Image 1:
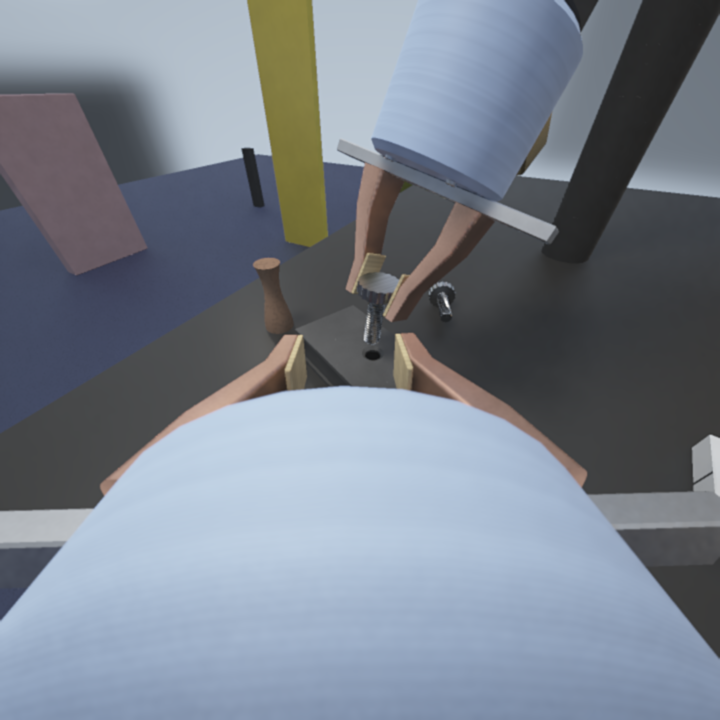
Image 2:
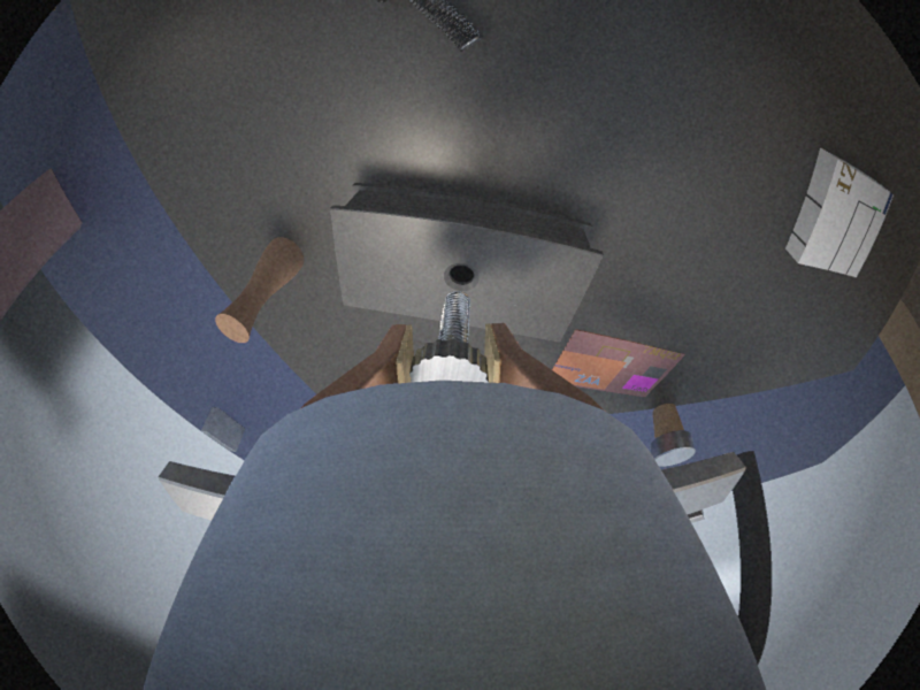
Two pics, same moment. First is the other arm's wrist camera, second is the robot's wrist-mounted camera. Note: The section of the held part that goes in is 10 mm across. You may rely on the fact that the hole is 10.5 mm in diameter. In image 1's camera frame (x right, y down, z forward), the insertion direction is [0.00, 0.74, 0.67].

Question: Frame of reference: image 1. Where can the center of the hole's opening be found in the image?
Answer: (372, 353)

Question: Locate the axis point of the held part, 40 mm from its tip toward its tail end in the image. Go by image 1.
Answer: (379, 282)

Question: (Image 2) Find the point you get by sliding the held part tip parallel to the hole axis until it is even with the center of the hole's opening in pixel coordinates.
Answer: (461, 281)

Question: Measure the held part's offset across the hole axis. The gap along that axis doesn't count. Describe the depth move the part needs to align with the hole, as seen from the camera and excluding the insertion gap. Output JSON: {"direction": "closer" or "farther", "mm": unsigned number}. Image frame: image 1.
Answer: {"direction": "farther", "mm": 1.4}

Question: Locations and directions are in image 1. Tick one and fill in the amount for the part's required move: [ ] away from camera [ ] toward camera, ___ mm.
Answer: Away from camera, 1.4 mm

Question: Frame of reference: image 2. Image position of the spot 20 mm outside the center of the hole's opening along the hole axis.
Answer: (455, 311)

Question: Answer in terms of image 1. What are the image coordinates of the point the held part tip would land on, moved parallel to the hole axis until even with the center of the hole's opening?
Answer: (370, 354)

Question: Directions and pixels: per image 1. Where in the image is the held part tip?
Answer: (371, 340)

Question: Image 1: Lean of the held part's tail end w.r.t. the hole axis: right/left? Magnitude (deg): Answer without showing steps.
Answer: Right, 5°

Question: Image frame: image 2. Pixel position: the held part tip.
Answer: (457, 300)

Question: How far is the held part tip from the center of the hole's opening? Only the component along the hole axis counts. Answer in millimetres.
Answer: 12.2 mm

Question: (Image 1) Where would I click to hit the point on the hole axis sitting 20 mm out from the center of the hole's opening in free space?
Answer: (373, 328)

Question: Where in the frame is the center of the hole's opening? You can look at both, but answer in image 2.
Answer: (461, 277)

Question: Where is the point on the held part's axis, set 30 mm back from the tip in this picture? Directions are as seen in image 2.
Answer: (451, 358)

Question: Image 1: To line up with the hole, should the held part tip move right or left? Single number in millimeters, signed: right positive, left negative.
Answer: 1.2

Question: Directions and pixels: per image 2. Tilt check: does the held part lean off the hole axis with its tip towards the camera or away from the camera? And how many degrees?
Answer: Away, 4°

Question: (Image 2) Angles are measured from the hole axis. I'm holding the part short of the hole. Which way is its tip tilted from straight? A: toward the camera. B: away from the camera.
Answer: B
